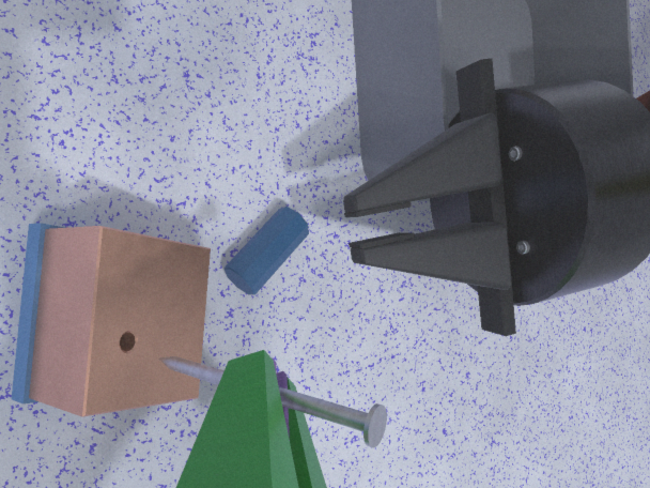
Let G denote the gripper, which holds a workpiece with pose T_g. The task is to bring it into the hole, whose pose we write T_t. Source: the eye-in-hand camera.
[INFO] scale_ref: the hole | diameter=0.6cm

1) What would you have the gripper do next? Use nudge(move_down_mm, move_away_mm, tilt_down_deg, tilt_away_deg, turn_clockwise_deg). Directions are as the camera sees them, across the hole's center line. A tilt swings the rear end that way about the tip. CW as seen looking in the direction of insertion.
nudge(-3.2, 1.7, -4, 0, 0)
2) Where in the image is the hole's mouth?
x=128, y=342
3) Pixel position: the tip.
x=159, y=358
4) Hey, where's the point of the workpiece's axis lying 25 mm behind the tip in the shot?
x=223, y=378
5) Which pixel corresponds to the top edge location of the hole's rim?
x=131, y=332
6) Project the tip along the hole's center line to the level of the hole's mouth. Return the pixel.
x=122, y=351
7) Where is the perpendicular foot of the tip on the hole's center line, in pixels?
x=166, y=348
